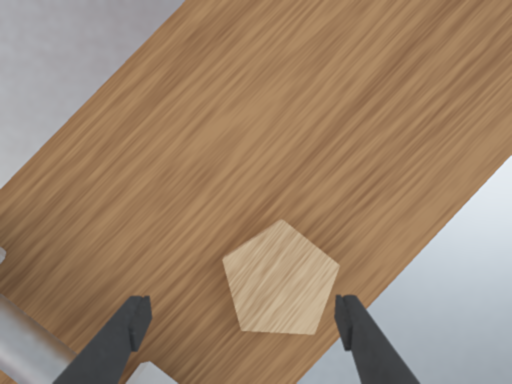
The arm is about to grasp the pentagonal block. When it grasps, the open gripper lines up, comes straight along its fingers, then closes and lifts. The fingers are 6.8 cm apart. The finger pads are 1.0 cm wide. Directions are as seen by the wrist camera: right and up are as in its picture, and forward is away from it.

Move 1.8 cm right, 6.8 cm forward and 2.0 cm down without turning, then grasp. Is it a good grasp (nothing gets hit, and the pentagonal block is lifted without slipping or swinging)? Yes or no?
Yes
